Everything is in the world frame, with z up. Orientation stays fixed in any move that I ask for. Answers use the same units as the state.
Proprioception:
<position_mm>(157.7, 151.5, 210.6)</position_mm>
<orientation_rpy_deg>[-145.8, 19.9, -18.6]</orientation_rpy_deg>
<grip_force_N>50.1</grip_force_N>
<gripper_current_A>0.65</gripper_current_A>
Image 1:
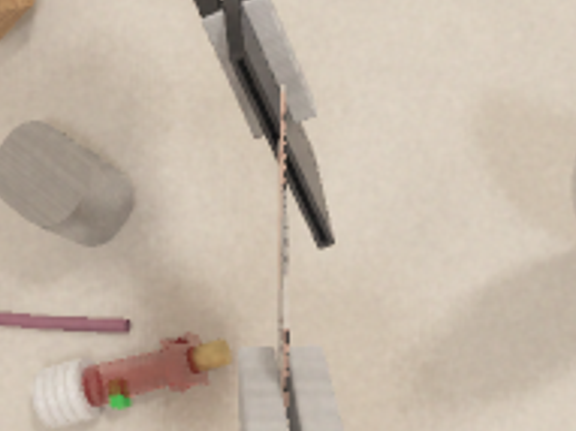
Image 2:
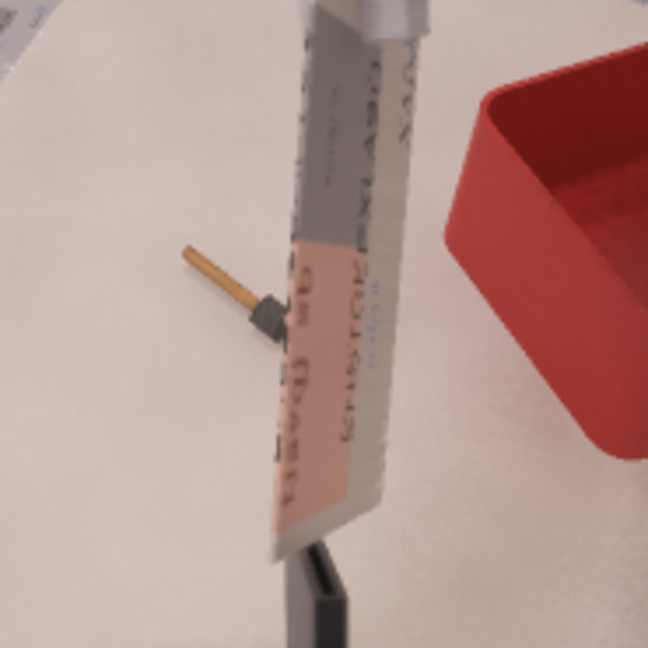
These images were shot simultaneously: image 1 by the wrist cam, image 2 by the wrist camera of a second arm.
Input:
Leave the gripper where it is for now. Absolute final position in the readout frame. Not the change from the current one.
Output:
(157.7, 151.5, 210.6)
